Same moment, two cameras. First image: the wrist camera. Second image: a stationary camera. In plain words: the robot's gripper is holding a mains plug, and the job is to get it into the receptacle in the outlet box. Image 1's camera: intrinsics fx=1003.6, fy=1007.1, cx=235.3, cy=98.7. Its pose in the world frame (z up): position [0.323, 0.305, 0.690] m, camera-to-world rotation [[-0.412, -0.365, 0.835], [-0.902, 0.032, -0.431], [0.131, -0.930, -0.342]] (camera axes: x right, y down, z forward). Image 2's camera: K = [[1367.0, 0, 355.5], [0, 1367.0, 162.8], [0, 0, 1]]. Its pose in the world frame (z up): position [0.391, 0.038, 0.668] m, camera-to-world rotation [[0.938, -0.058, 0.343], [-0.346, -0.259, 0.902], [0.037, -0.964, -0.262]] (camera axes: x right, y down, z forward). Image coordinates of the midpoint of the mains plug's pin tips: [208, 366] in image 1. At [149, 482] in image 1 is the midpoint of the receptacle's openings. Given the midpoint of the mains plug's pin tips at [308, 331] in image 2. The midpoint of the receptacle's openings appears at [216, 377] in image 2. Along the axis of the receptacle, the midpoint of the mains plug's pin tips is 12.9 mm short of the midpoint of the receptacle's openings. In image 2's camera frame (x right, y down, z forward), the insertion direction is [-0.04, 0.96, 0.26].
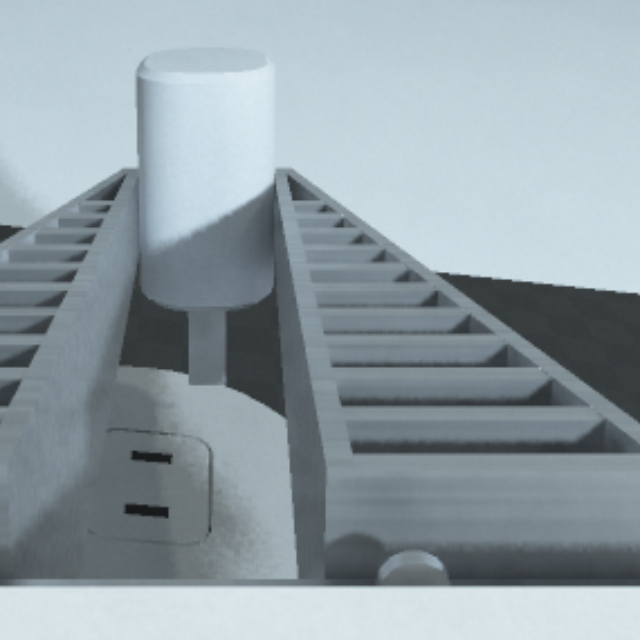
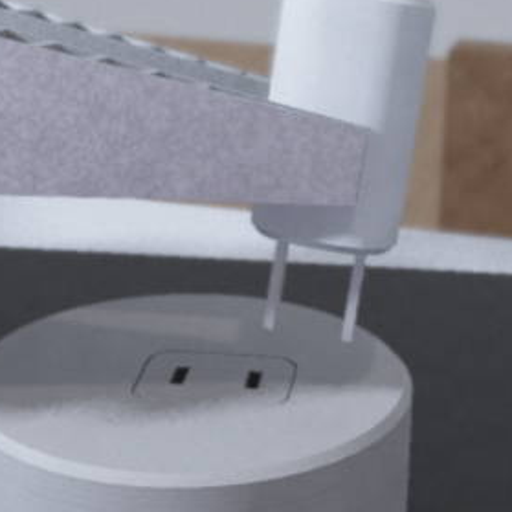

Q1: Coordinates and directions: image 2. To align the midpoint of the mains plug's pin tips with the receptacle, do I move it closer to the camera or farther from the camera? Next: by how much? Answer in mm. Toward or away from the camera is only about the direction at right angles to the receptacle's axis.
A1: 10.1 mm farther
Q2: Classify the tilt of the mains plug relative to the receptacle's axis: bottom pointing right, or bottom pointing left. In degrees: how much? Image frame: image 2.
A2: 7° left
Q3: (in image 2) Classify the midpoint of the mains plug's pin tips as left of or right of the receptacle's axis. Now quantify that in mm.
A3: 15.1 mm right
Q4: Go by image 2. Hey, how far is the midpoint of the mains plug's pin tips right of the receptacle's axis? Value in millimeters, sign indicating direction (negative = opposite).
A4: 15.1
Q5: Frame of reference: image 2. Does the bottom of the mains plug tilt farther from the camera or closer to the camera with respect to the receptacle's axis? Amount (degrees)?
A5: 7° closer
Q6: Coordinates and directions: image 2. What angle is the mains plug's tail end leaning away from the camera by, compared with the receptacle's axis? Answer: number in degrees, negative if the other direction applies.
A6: 7
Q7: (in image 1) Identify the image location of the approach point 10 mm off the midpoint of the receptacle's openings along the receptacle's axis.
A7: [155, 434]
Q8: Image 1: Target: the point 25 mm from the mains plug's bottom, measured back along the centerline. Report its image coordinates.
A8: [207, 235]
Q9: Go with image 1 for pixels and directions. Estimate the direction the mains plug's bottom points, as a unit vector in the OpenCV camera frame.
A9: [0.00, 0.97, 0.24]
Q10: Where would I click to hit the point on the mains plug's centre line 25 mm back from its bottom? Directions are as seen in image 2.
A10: [332, 180]
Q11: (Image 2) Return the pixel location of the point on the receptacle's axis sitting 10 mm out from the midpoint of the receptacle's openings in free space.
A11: [217, 323]
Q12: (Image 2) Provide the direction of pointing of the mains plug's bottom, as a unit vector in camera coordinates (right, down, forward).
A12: [-0.16, 0.98, 0.14]
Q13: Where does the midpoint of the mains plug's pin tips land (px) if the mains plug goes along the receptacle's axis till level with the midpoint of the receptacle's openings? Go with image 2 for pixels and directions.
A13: [306, 404]
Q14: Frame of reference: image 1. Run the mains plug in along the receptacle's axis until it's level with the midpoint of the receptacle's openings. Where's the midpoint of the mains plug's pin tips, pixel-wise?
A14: [199, 424]
